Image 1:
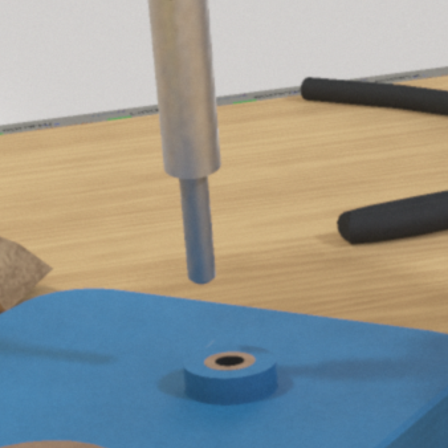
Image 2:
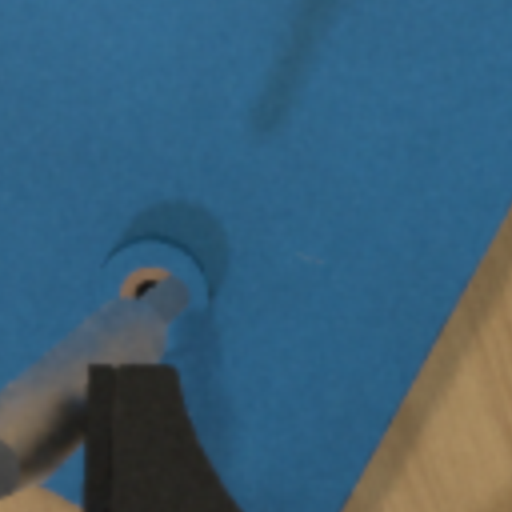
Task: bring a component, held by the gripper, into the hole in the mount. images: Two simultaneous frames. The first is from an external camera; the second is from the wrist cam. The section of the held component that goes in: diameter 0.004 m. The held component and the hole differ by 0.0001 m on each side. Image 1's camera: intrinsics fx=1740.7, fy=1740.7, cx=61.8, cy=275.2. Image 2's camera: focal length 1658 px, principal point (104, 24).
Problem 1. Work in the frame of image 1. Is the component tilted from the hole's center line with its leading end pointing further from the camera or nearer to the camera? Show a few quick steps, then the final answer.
If it were straight, the component would be seen about 72° from end-on
It's seen about 60° from end-on
Its back end leans 72 - 60 = 12° nearer to the camera, so its leading end points further from the camera
Answer: Further
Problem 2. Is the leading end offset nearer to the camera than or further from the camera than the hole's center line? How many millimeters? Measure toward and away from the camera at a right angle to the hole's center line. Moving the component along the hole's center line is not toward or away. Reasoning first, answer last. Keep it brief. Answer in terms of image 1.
Image 1: leading end at (202, 279), hole at (229, 361)
Image 2: leading end at (173, 293), hole at (151, 297)
Let g be the gap along the axis, d the offset away from image 1's camera, and s the offset to the right in image 1
s ≈ -3.1 mm
In image 1 it looks 11.9 mm out along the axis: 0.94 g + 0.35 d = 11.9
In image 2 it looks 2.3 mm across the axis (right is positive): 0.96 d + 0.27 s = 2.3
Solving: g = 11.4 mm, d = 3.3 mm
Answer: Further, 3.3 mm
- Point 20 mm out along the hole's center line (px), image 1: (221, 226)
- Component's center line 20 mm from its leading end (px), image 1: (191, 152)
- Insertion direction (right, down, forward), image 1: [0.09, 0.95, 0.30]
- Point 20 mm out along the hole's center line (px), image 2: (141, 343)
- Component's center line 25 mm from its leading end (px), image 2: (108, 354)
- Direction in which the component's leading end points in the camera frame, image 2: [0.29, -0.08, 0.95]
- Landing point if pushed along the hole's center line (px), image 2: (177, 269)
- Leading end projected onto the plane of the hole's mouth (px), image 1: (207, 354)
